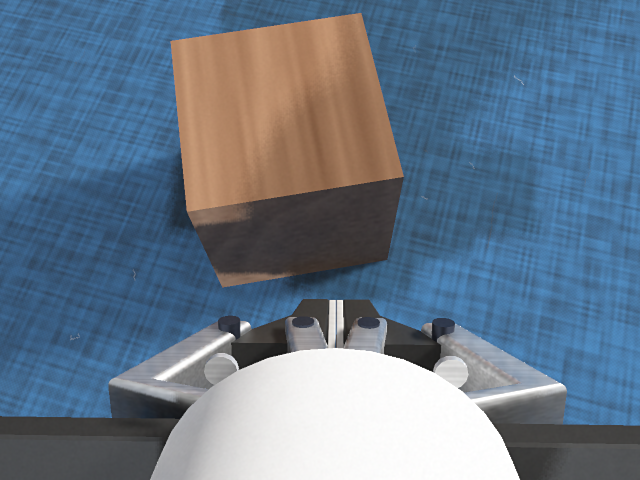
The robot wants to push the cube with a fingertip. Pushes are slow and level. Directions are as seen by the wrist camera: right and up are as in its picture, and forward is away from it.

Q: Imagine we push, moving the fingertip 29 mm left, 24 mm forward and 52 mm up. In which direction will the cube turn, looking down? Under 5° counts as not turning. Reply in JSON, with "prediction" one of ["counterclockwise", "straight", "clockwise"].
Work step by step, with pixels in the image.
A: The push goes from (335, 342) to (226, 139).
In the image, it goes mostly up.
The center of mass is at (287, 158). Projected to the push's height, it's at (281, 115).
The push's line passes left of the center of mass.
Pushing up, left of the center of mass, turns it clockwise.
Answer: {"prediction": "clockwise"}
